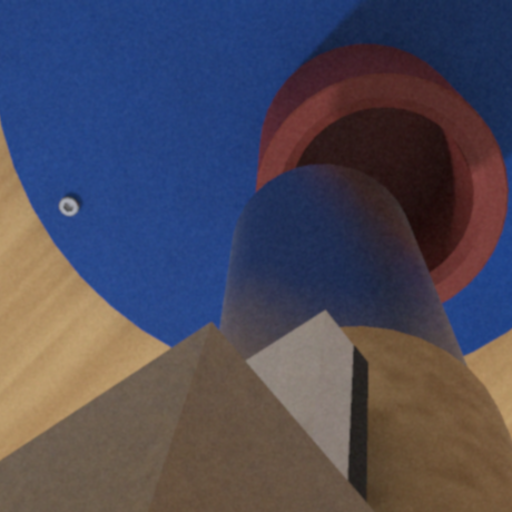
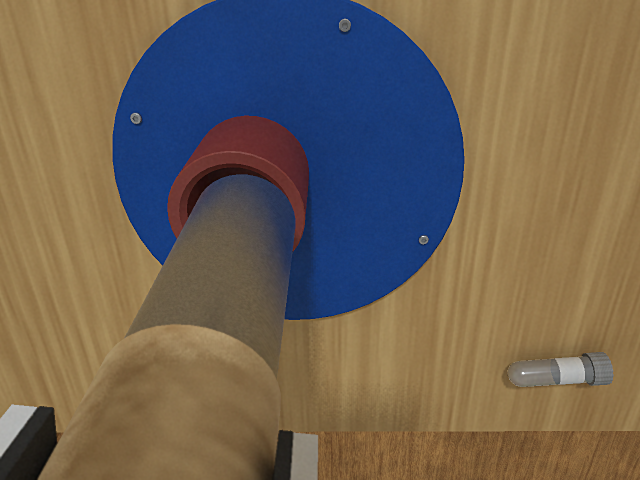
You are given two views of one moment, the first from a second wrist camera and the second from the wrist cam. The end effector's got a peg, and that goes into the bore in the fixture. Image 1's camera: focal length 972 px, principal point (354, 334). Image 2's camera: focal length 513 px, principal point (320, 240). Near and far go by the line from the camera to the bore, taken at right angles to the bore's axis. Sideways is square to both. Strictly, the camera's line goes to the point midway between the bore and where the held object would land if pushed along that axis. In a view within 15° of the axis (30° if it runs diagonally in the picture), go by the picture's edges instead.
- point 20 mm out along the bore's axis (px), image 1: (395, 238)
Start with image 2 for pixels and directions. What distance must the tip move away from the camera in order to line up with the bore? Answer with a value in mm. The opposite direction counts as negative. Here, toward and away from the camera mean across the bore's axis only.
+11
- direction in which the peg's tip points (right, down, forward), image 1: [-0.07, -0.40, 0.91]
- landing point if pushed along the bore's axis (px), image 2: (254, 190)
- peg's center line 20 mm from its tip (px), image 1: (328, 300)
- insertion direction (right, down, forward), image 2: [0.01, -0.49, 0.87]
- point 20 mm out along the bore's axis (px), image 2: (225, 248)
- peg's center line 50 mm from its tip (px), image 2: (208, 339)
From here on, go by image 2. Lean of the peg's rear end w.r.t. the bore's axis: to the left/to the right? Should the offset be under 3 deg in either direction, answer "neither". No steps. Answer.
neither
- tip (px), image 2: (245, 221)
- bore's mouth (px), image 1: (383, 203)
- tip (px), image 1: (322, 253)
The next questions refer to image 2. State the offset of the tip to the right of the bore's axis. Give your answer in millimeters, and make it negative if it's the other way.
+3
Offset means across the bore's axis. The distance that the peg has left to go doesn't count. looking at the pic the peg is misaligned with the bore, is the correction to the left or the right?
to the left
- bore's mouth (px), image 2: (236, 217)
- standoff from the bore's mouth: 22 mm
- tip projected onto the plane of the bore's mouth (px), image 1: (317, 213)
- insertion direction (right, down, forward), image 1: [-0.07, -0.40, 0.91]
